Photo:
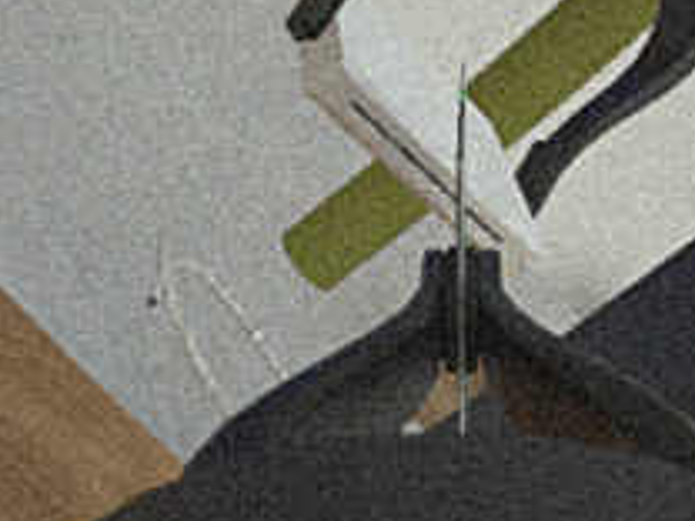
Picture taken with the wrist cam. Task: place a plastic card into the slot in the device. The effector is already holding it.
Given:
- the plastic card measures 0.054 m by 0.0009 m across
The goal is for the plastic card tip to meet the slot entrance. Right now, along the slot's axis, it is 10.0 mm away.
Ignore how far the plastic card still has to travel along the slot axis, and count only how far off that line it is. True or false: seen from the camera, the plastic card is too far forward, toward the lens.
True
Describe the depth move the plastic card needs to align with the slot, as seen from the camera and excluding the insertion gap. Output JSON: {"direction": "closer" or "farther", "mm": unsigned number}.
{"direction": "farther", "mm": 3.4}
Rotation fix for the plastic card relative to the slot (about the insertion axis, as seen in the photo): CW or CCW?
CCW
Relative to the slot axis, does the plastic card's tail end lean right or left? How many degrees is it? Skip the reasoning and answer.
left, 6.3°
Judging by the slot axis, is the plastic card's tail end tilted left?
yes
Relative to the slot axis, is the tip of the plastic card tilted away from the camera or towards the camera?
away
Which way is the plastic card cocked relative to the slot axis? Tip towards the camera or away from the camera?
away
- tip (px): (464, 175)
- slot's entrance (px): (429, 177)
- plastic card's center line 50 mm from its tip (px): (462, 252)
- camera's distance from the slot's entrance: 26.2 cm
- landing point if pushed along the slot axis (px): (456, 155)
